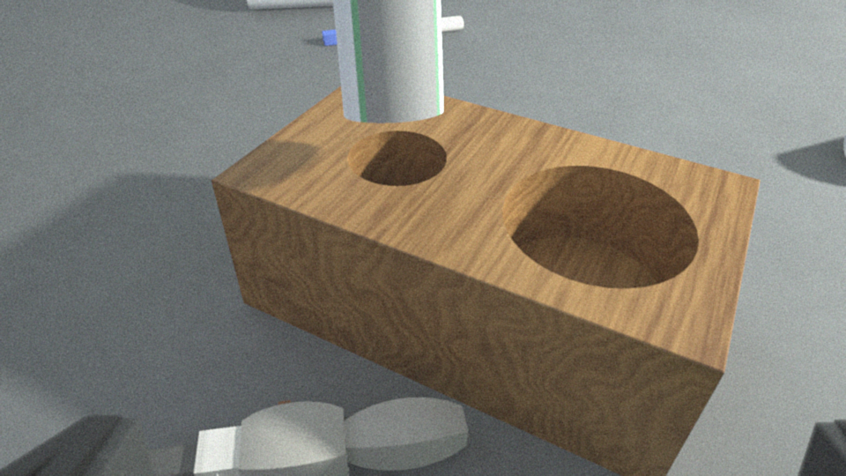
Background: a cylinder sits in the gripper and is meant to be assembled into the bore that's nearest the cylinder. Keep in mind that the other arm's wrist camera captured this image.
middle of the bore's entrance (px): x=397, y=156
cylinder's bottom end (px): x=393, y=112
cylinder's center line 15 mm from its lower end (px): x=390, y=52
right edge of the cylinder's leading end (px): x=443, y=109
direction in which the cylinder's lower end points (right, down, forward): [0.04, 0.92, 0.39]
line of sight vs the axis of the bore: 56°
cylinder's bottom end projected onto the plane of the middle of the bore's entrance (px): x=394, y=167
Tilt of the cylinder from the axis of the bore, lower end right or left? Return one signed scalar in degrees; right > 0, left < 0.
2
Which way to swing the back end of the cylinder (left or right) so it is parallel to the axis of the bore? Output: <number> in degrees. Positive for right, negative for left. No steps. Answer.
2
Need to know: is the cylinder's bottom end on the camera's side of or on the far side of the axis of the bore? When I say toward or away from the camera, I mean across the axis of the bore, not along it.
camera's side
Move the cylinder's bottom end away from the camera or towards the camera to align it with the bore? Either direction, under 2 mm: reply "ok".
away
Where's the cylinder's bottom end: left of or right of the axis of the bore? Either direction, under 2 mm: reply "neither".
neither
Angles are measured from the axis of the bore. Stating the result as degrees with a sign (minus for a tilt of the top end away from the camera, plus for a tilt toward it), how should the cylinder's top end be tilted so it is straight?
+18°
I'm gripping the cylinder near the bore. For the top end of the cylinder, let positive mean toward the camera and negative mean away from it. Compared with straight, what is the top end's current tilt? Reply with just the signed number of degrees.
-18
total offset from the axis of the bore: 5 mm
